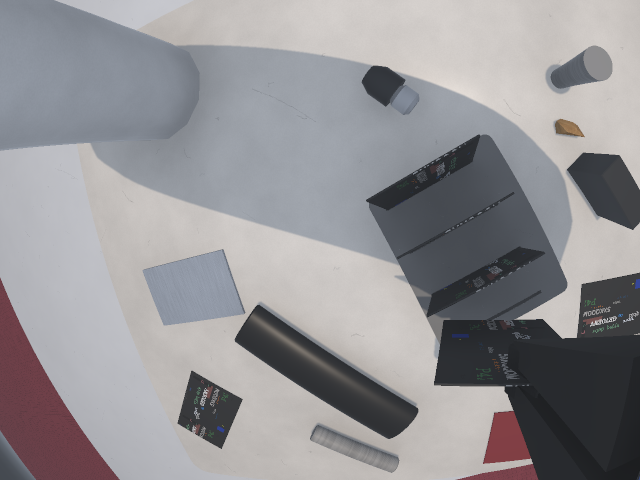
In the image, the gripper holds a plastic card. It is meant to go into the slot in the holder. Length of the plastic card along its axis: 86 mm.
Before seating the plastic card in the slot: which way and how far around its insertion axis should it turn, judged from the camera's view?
counterclockwise 27.2°
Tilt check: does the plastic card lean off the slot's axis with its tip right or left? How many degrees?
0.8 degrees right
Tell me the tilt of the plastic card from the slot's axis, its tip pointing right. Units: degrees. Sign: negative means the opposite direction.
+0.8
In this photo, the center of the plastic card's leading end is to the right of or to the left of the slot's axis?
left
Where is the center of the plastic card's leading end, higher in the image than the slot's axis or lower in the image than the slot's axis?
lower
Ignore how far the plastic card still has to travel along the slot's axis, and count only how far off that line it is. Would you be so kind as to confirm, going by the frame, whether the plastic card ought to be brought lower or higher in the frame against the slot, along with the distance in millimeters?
Higher, 1 mm
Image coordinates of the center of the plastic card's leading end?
(493, 320)
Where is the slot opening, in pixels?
(497, 315)
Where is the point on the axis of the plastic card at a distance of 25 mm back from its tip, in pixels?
(499, 333)
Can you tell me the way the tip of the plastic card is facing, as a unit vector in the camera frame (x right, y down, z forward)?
[0.36, -0.01, 0.93]
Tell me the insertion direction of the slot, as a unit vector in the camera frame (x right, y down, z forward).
[0.34, -0.02, 0.94]
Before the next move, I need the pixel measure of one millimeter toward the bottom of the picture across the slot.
1.8
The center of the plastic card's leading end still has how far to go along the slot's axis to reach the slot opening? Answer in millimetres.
Can't tell exactly from nearly end-on: probably 0 to 18 mm. A side view would settle it.
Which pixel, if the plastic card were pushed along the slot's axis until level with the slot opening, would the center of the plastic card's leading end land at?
(492, 318)
